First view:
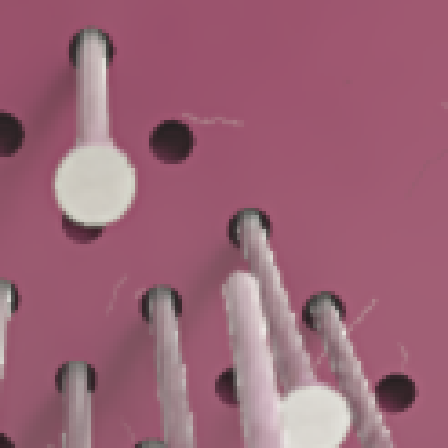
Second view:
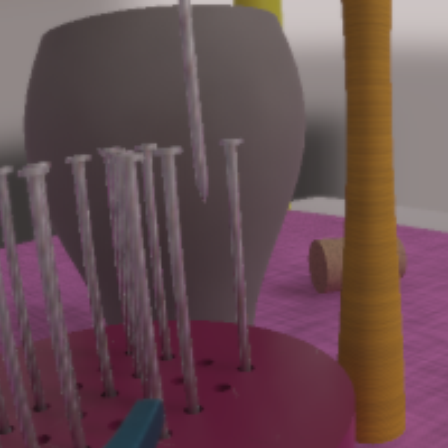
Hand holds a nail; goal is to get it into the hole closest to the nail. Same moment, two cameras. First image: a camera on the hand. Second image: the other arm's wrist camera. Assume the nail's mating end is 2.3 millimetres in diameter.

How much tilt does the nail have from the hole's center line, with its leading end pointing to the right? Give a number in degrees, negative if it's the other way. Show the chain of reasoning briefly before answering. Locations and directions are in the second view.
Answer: Leading end at (204, 202)
30 mm back along its center line: (187, 40)
If it were straight, that would be at (195, 39)
The difference has a component of 7.6 px to the left
At about 5.69 px/mm, that's 7.6 / 5.69 = 1.3 mm
Its rear end leans asin(1.3 / 30) = 2° that way, so its leading end points to the right
So: 2
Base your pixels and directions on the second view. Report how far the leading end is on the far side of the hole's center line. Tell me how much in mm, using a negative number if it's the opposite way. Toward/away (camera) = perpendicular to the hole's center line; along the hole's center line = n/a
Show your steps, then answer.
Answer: The second view: leading end at (204, 202), hole at (221, 387)
The first view: leading end at (237, 272), hole at (171, 142)
Let g be the gap along the axis, d the offset away from the second view's camera, and s the offset to the right in the second view
s ≈ -0.1 mm
In the second view it looks 33.9 mm out along the axis: 0.91 g + 0.41 d = 33.9
In the first view it looks 2.6 mm across the axis (right is positive): -0.89 d + 0.46 s = 2.6
Solving: g = 38.6 mm, d = -3.0 mm
So: -3.0
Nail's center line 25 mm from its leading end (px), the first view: (261, 411)
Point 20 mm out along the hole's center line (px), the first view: (183, 196)
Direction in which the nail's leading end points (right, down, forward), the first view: [0.02, -0.47, 0.88]
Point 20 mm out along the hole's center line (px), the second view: (212, 294)
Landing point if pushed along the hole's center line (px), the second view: (221, 393)
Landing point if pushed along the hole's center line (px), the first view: (204, 151)
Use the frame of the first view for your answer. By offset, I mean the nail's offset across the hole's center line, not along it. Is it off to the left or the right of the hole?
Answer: right
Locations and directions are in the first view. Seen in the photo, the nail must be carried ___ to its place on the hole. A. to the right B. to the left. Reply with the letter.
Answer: B
